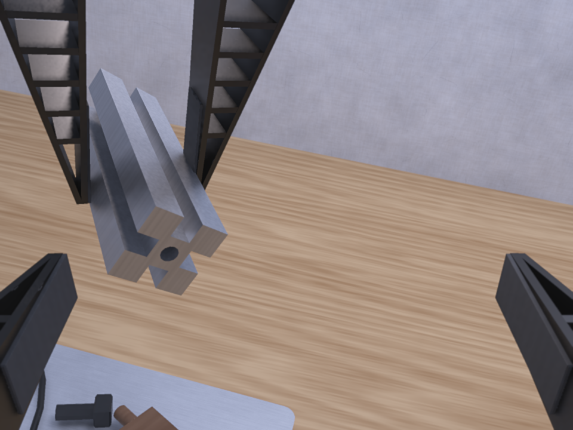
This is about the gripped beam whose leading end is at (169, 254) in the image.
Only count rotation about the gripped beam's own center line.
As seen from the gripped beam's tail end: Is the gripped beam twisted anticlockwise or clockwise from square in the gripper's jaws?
anticlockwise
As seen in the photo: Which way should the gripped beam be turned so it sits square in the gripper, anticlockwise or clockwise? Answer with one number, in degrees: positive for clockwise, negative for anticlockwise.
-29.7
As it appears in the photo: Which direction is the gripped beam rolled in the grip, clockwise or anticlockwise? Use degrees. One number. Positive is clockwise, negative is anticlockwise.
29.7
